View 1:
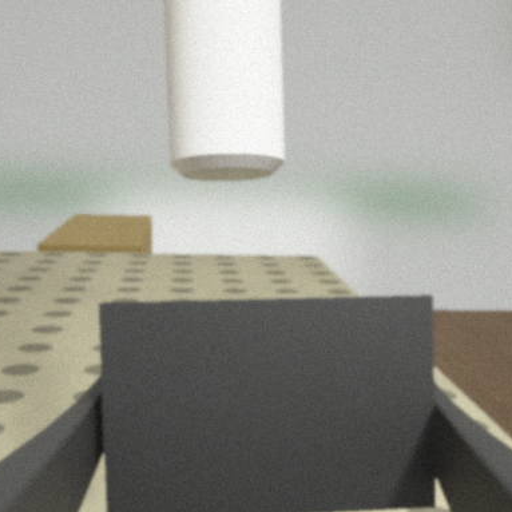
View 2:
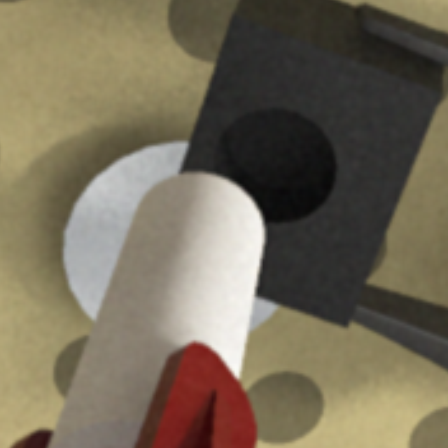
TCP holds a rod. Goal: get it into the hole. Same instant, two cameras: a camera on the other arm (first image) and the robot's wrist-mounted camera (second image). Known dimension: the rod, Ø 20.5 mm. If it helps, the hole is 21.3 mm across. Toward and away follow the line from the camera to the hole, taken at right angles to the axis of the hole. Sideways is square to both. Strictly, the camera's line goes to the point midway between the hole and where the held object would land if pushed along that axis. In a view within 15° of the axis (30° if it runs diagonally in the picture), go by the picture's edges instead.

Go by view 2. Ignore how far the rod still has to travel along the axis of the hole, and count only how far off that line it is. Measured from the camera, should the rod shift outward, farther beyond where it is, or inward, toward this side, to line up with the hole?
Inward

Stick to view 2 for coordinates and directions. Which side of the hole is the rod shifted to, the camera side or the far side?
The far side, 4.5 mm.
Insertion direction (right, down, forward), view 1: [0.03, 1.00, 0.05]
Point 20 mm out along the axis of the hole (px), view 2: (262, 211)
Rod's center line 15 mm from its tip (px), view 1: (224, 89)
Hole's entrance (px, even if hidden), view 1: (261, 303)
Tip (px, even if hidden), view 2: (199, 227)
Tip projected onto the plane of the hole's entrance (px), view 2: (220, 173)
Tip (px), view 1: (227, 174)
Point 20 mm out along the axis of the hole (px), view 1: (258, 185)

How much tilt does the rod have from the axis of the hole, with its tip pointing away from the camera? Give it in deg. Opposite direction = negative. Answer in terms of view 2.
0
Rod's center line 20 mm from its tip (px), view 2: (184, 284)

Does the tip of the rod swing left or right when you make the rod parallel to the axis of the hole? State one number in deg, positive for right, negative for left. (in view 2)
+2
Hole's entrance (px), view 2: (275, 166)
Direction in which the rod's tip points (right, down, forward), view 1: [0.03, 1.00, 0.09]
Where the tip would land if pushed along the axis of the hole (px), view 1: (231, 305)

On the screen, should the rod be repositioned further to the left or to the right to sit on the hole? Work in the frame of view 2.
It should be repositioned further to the right.

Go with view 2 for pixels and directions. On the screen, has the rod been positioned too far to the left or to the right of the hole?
It has been positioned too far to the left.
